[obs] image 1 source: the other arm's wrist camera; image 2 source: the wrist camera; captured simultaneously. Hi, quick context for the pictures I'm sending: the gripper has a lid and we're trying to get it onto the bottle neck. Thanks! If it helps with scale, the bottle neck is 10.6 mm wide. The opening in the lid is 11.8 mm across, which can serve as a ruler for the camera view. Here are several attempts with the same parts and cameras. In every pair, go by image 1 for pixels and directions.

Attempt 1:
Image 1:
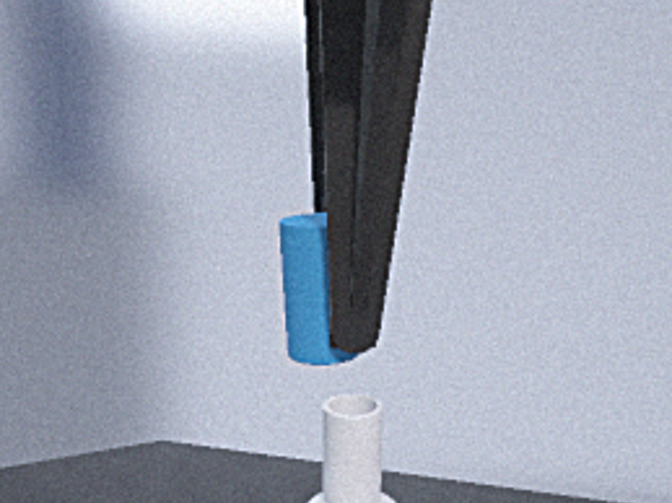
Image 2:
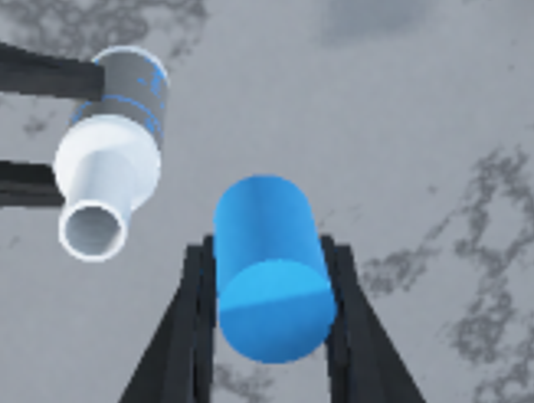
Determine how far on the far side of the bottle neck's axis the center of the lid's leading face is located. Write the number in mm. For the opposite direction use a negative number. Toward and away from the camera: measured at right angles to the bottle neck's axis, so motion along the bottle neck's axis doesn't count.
26

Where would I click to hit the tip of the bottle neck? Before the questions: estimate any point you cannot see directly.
(352, 405)

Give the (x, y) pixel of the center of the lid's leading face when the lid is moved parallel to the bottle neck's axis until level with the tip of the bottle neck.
(324, 355)

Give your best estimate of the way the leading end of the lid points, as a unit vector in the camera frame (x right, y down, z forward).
[0.04, 0.91, 0.42]

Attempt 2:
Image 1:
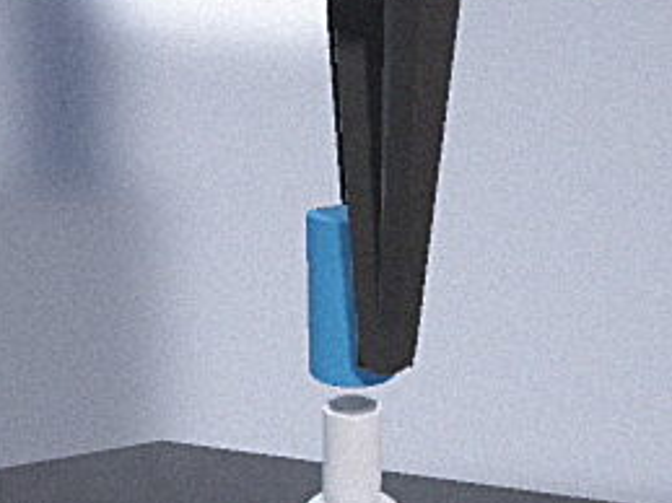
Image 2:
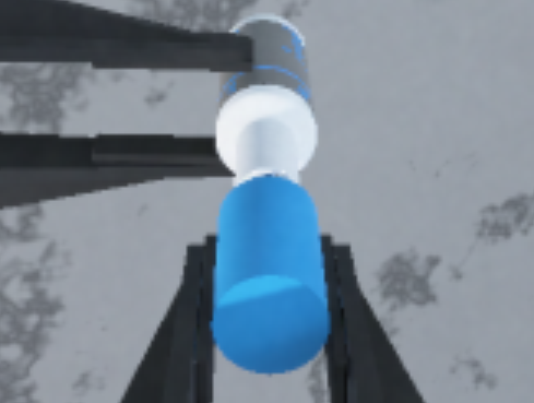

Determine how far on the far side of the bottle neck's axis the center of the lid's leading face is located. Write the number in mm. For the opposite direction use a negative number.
0

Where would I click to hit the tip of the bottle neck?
(352, 405)

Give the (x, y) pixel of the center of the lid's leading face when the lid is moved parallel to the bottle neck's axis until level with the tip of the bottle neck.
(352, 405)

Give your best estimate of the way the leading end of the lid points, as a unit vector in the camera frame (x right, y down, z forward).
[0.00, 0.90, 0.44]

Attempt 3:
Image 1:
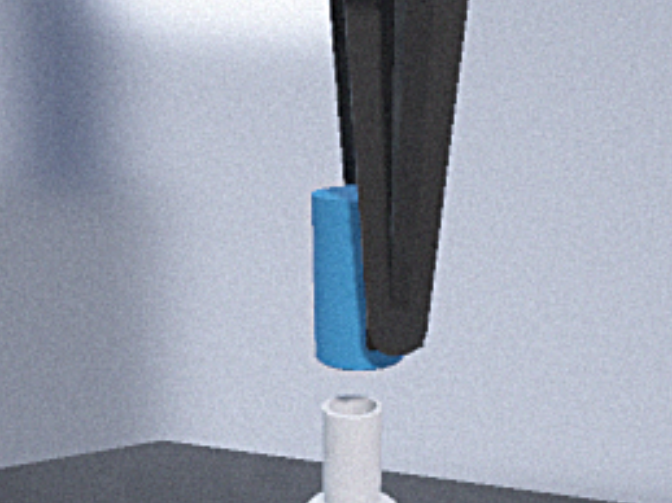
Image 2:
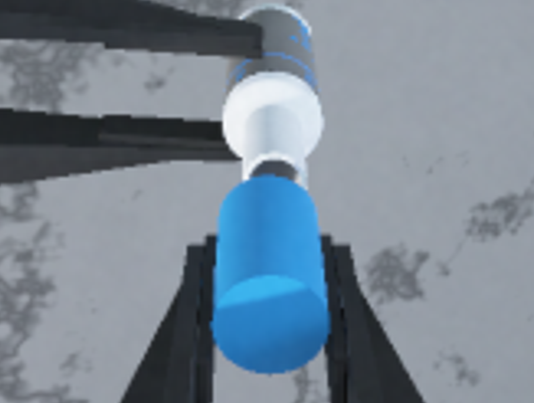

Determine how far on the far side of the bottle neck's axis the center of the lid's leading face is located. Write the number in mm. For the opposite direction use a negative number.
-1

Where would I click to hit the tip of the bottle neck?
(352, 405)

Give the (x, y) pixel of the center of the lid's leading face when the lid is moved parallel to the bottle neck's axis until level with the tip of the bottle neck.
(359, 407)

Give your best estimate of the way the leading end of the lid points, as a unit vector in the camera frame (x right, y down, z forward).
[0.01, 0.90, 0.43]

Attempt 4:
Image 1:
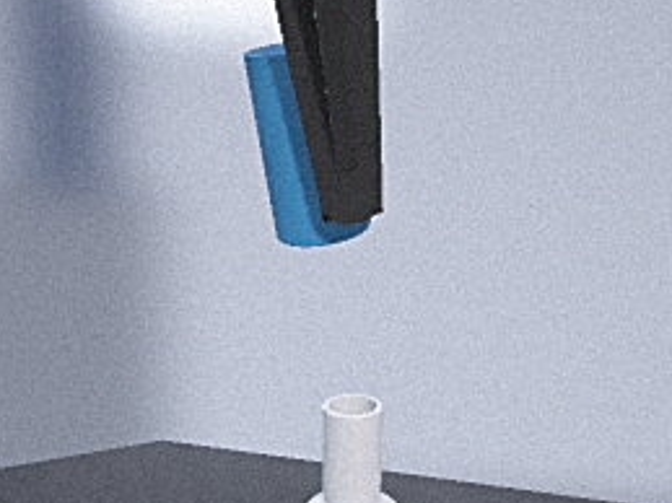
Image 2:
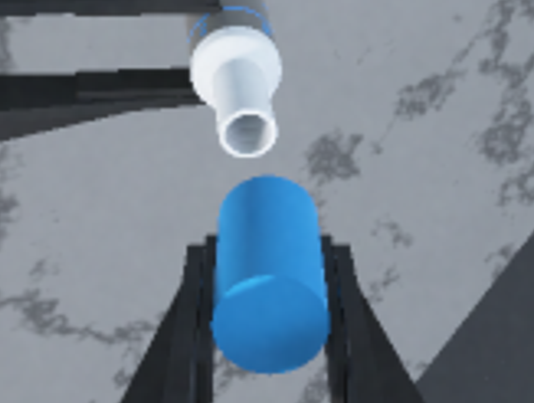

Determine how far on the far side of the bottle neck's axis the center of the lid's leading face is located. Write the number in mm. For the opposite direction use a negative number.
0

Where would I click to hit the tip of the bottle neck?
(352, 405)

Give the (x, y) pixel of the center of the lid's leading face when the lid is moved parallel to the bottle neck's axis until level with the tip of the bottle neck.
(325, 406)

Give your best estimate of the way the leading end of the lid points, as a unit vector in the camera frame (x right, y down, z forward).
[0.13, 0.83, 0.53]

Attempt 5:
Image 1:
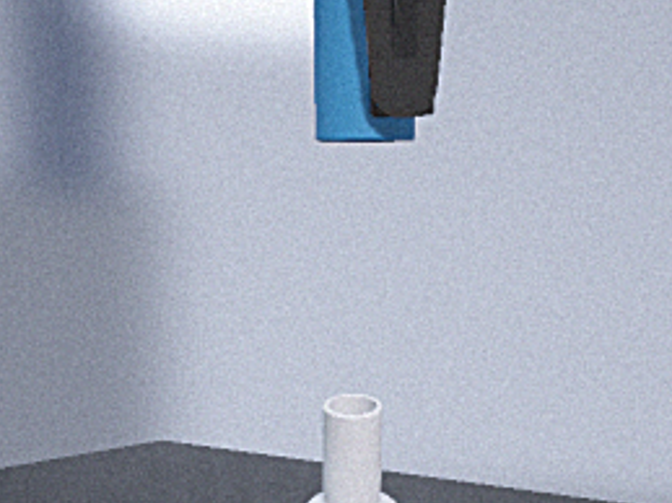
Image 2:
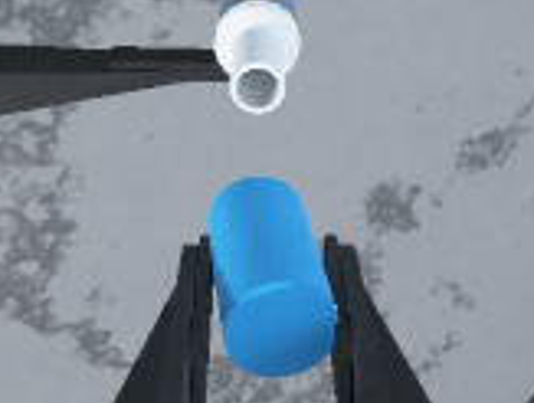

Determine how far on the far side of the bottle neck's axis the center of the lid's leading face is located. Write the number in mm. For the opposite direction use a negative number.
0

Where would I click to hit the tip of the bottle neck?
(352, 405)

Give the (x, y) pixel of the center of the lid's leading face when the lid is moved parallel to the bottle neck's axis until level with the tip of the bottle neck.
(361, 405)

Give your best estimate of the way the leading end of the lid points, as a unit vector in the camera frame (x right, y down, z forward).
[0.01, 0.95, 0.33]
